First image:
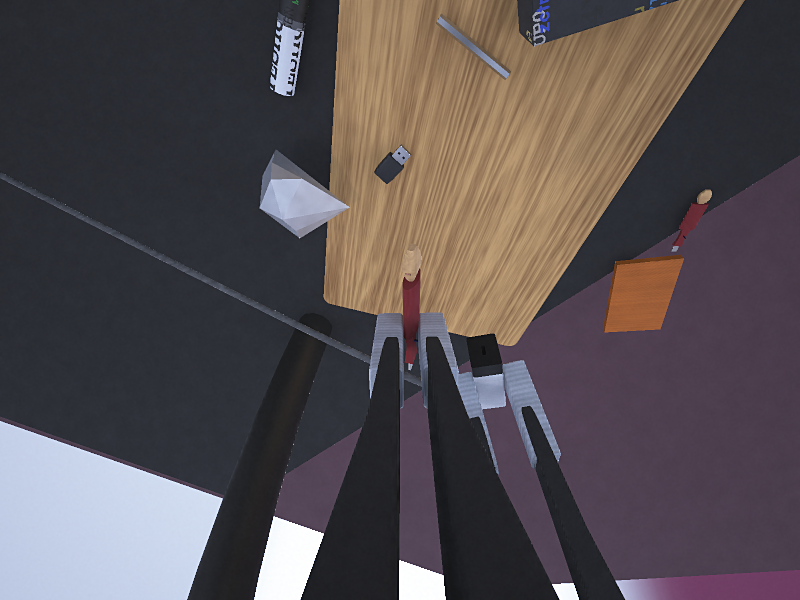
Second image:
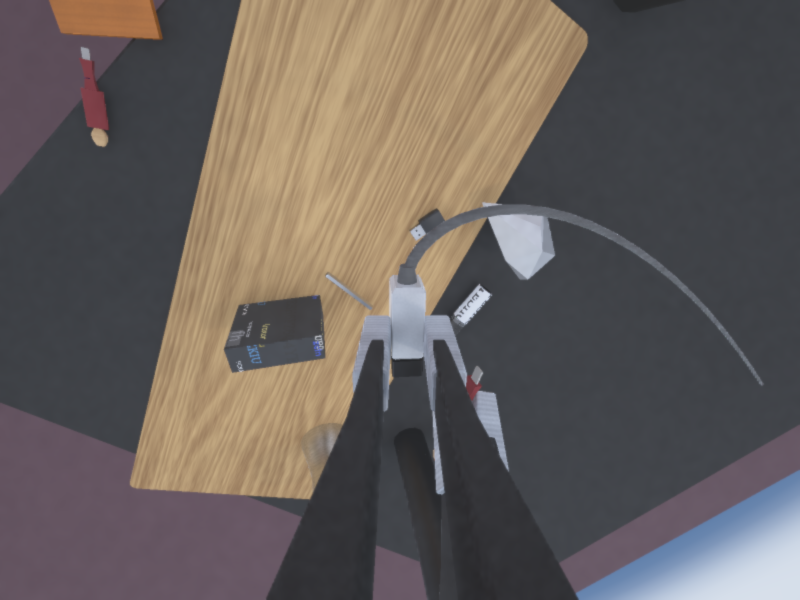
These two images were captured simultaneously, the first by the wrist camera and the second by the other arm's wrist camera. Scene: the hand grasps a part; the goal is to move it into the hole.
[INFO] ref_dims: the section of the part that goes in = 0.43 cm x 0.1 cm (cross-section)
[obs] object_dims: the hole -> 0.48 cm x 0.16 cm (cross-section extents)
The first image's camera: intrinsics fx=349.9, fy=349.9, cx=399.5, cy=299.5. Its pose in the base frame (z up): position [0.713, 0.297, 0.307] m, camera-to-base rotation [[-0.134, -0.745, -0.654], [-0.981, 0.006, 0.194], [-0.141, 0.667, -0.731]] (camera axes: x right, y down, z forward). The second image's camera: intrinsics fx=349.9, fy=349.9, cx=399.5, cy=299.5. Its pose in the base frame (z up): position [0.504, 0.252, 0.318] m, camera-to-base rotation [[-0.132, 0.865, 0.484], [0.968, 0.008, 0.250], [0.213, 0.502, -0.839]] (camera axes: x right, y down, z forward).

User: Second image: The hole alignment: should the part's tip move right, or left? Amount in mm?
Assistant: Left, 30.6 mm
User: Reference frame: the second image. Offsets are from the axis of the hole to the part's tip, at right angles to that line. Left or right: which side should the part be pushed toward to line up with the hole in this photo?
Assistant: left
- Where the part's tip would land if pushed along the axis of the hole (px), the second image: (479, 366)
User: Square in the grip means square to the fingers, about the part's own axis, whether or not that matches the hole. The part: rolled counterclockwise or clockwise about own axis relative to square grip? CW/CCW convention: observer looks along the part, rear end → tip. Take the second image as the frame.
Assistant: Clockwise
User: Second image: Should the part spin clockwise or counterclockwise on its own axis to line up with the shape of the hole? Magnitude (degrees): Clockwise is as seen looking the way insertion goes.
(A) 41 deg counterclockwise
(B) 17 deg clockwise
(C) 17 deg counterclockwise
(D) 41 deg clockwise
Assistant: C
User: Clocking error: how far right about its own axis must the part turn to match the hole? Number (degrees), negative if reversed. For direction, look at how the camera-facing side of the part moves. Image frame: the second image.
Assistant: -17
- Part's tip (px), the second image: (479, 369)
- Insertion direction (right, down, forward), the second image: [0.01, -0.90, -0.43]
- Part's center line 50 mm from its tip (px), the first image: (411, 272)
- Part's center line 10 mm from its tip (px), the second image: (471, 387)
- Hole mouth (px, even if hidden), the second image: (405, 365)
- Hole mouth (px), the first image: (483, 350)
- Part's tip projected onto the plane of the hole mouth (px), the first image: (411, 368)
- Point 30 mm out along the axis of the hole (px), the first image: (476, 301)
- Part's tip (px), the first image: (410, 366)
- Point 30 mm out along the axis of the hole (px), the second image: (404, 419)
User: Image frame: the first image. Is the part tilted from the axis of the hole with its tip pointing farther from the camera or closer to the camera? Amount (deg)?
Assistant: Closer, 1 deg
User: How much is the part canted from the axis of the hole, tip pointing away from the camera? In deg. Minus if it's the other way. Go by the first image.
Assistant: -1
